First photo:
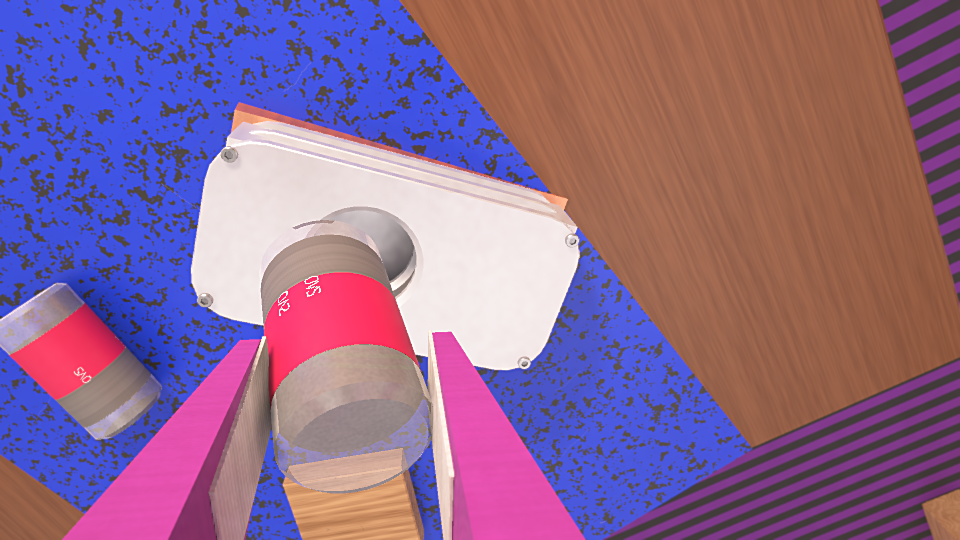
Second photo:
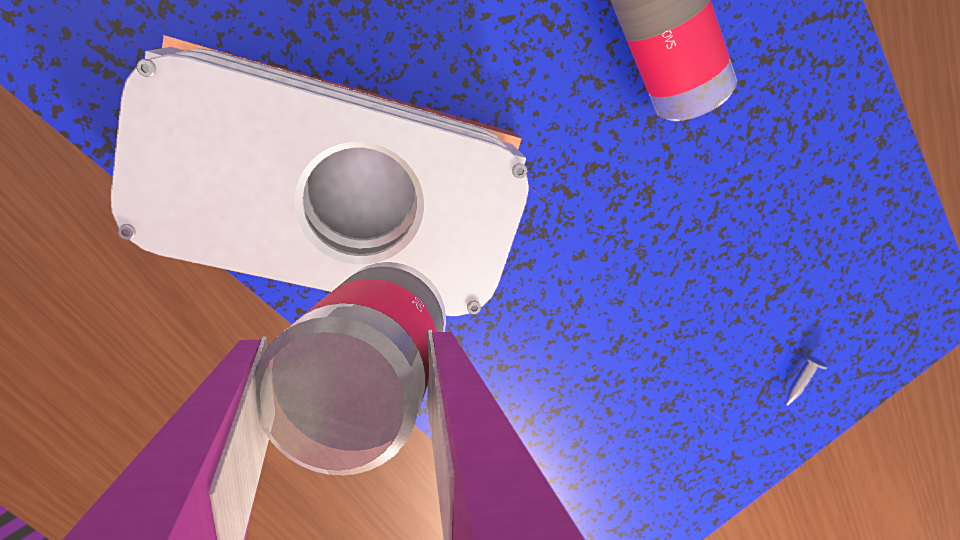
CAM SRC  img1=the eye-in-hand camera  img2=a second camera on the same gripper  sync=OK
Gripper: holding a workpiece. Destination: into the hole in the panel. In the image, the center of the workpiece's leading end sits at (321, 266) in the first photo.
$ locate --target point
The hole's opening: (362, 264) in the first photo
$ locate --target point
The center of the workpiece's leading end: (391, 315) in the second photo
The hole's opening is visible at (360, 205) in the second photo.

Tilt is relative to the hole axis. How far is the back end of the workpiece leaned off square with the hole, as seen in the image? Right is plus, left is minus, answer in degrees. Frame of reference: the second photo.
-11.5°
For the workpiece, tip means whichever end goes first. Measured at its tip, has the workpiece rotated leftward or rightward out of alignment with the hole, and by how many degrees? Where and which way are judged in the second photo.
Rightward, 11.5°
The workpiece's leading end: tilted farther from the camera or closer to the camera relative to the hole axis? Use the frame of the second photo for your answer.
farther
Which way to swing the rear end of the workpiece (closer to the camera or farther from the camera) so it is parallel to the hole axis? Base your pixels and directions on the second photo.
farther
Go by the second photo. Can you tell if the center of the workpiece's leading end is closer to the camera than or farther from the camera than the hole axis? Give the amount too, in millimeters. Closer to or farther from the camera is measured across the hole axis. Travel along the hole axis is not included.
farther, 16.6 mm
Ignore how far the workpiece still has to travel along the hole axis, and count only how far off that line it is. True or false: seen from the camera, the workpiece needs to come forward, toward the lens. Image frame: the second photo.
True
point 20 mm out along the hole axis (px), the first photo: (360, 293)
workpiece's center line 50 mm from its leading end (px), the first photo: (356, 428)
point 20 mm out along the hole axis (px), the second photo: (358, 227)
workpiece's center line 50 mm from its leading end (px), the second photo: (338, 392)
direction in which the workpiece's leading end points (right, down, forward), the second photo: [0.05, -0.18, 0.98]
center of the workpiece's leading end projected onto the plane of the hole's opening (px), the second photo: (388, 258)
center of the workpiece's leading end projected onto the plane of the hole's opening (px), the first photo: (332, 212)
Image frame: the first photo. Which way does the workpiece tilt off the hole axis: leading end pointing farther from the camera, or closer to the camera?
closer
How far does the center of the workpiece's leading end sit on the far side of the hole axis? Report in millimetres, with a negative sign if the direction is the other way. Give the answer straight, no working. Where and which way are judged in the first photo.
-15.5
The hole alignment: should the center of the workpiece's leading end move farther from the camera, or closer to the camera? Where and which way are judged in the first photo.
farther
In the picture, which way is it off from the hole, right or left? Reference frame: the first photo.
left
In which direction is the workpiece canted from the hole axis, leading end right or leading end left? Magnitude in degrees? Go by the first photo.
left, 12.6°
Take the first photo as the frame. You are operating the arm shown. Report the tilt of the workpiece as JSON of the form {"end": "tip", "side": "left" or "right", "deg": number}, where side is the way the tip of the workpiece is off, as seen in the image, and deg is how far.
{"end": "tip", "side": "left", "deg": 12.6}
